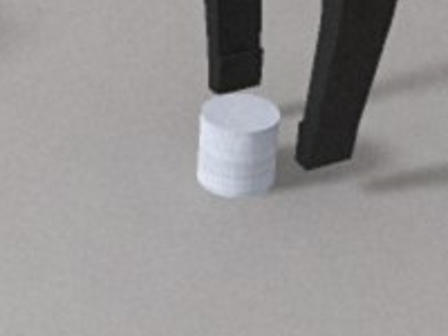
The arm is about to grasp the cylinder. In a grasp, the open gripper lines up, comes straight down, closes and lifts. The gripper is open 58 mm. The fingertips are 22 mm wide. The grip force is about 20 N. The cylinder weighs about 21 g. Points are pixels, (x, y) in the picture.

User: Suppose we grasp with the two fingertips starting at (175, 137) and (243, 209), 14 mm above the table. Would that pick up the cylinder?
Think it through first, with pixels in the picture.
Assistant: Way in: clear.
The fingers overlap it by 16 mm from their tips.
They only catch its edge, so the first finger pushes it aside.
Answer: No.
